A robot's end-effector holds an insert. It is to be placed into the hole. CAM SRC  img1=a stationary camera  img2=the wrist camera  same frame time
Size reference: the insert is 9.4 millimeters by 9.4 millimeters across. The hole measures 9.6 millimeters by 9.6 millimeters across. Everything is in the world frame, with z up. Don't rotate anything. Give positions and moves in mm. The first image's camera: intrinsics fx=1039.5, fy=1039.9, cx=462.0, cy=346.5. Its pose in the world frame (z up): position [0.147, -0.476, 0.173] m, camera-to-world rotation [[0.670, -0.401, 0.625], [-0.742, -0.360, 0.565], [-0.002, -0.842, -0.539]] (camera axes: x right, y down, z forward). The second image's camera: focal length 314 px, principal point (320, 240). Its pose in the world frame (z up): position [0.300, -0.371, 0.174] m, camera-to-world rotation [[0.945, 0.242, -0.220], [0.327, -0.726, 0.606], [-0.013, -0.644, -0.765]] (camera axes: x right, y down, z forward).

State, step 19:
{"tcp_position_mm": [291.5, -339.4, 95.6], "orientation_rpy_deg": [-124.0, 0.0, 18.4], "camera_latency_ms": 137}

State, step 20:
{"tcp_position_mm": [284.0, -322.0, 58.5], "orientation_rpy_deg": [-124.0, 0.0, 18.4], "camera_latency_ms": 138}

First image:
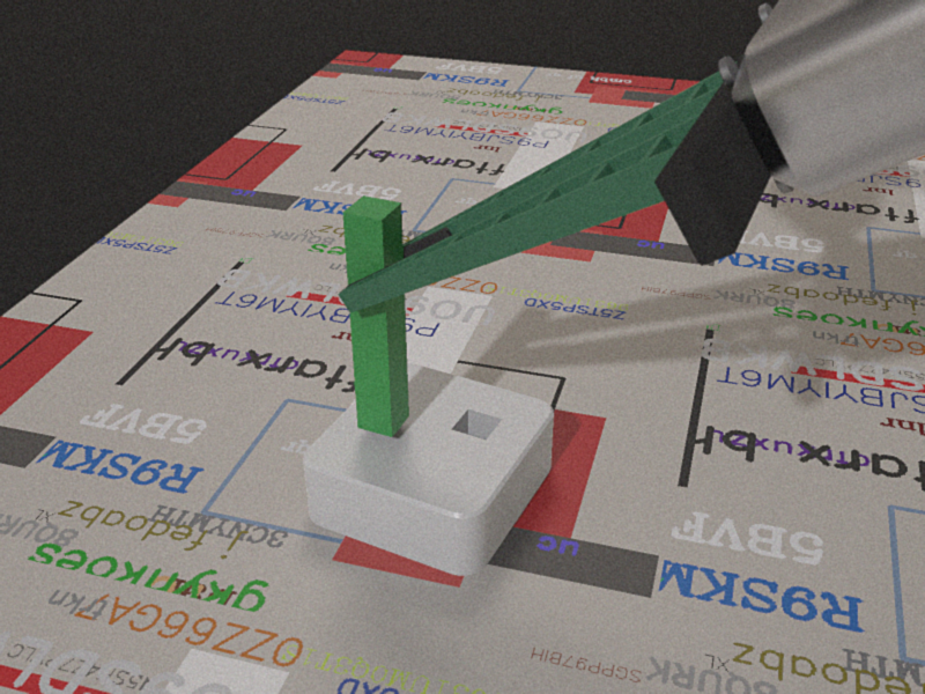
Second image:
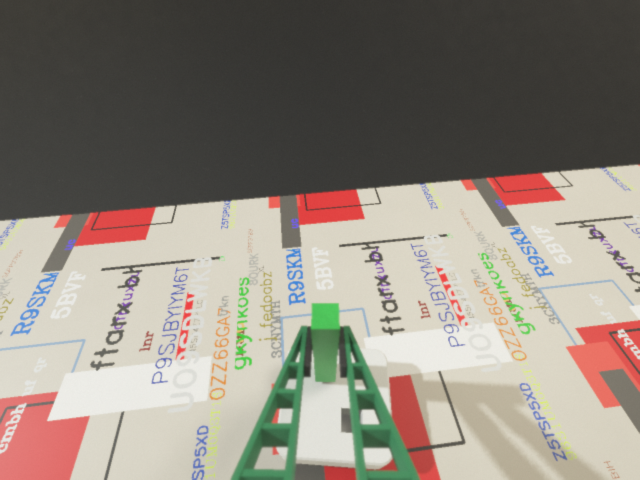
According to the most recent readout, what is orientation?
[-124.0, 0.0, 18.4]
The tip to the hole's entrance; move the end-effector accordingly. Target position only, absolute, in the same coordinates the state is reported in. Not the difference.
[301.2, -337.1, 55.8]
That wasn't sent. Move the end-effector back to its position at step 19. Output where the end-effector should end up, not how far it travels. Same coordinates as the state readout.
[291.5, -339.4, 95.6]
